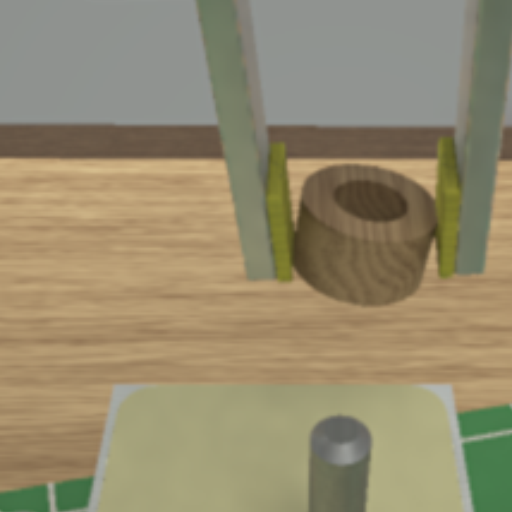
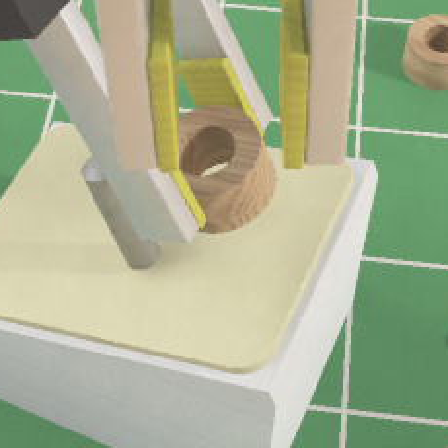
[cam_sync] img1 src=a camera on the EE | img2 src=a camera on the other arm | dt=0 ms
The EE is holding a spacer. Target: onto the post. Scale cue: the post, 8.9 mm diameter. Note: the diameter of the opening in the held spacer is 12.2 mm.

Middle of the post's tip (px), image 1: [341, 430]
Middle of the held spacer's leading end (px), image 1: [356, 264]
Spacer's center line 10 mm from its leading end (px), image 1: [367, 215]
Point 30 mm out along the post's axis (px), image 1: [350, 266]
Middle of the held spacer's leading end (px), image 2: [222, 187]
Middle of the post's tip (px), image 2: [96, 160]
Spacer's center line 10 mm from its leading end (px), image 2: [209, 159]
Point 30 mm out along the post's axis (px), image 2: [47, 60]
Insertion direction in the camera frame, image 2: [0.28, 0.70, 0.65]
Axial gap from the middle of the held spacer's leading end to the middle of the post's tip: 1.8 mm
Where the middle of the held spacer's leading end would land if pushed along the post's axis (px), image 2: [225, 193]
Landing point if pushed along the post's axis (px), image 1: [356, 272]
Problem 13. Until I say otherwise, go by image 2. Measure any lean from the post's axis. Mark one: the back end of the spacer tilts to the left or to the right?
left
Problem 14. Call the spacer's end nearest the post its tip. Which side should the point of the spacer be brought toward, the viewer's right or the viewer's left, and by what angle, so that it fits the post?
The viewer's left, 3°
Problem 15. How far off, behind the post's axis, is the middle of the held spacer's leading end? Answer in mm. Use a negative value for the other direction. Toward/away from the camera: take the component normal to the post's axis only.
-26.1
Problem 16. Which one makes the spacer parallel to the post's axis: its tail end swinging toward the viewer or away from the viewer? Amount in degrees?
8° away
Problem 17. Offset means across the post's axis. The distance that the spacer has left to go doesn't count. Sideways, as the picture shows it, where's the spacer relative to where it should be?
Too far right
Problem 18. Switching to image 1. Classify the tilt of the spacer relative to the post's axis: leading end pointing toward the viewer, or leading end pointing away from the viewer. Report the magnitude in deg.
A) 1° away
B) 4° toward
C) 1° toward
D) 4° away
B
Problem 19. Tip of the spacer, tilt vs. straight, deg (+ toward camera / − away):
4°
